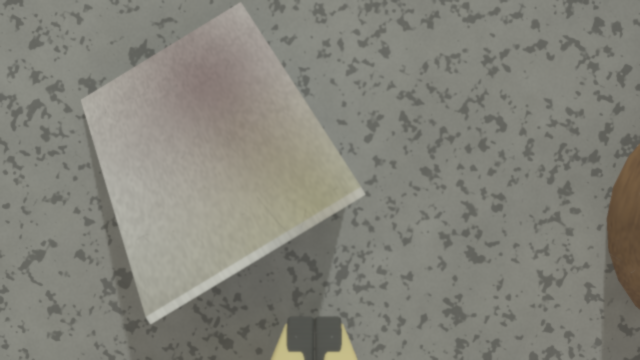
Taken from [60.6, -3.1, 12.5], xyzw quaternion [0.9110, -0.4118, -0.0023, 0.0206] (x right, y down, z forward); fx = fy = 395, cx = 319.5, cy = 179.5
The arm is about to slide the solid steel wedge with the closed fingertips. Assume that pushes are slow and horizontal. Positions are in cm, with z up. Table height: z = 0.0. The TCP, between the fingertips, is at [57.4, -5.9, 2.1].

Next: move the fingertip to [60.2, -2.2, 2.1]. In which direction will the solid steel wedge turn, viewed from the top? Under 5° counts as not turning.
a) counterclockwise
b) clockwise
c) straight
a
